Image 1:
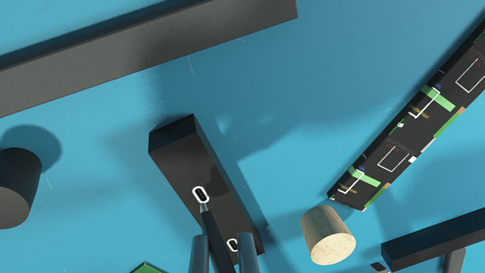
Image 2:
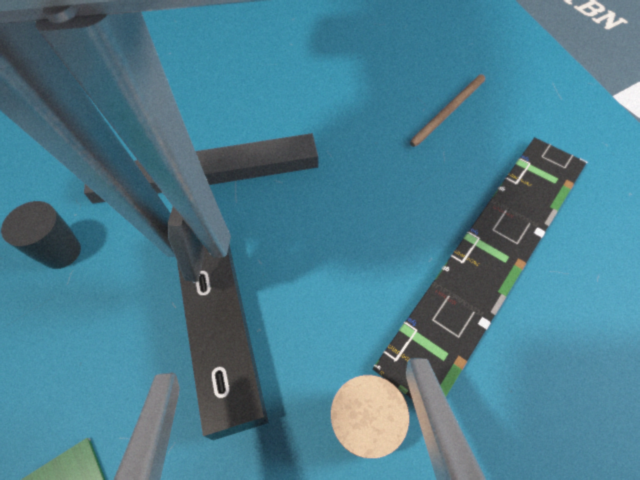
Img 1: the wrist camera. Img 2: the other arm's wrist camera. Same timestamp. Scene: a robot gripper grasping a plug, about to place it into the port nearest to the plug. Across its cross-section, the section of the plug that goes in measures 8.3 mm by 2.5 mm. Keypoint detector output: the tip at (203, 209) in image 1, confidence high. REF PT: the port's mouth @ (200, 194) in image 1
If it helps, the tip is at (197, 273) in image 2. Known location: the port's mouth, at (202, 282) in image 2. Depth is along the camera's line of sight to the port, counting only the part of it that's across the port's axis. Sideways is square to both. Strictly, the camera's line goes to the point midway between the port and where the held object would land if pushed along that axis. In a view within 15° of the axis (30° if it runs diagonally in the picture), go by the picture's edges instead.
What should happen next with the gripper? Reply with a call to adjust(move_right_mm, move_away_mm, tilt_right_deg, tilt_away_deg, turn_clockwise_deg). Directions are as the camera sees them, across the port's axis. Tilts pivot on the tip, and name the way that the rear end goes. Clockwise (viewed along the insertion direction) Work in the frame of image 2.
adjust(0.0, 0.0, -5, 6, -21)
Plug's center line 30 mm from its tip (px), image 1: (223, 267)
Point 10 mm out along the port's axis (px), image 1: (203, 210)
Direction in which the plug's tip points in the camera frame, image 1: [-0.33, -0.54, 0.77]
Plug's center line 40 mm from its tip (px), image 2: (180, 222)
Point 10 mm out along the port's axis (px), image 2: (196, 272)
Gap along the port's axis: 9.0 mm
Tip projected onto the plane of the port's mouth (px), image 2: (202, 282)
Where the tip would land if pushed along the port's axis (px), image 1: (200, 194)

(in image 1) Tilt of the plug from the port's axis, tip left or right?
Left
